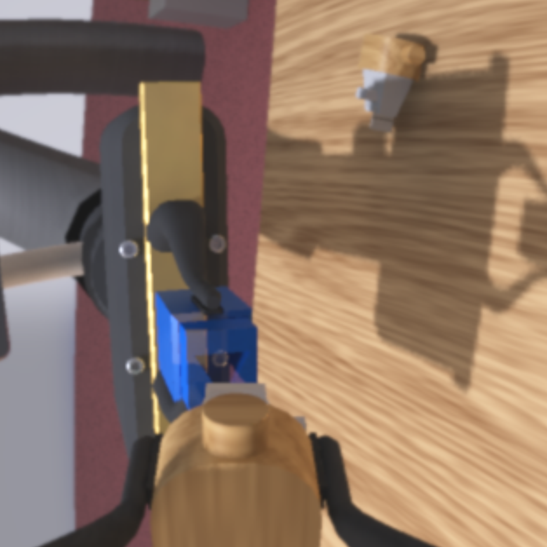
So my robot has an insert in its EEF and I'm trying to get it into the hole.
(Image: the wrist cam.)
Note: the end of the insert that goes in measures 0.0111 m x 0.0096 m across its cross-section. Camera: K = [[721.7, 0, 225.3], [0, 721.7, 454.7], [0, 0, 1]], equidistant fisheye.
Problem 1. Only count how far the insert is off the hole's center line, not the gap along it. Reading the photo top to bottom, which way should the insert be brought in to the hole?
Toward the top
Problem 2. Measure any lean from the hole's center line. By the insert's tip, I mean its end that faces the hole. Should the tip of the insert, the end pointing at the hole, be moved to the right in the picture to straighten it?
No
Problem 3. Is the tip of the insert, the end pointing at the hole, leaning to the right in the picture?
Yes
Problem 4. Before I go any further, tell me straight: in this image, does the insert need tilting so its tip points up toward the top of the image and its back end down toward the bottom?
No
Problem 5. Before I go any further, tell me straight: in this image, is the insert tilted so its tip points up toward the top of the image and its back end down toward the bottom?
Yes
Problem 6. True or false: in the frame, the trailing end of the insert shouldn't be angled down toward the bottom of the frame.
True
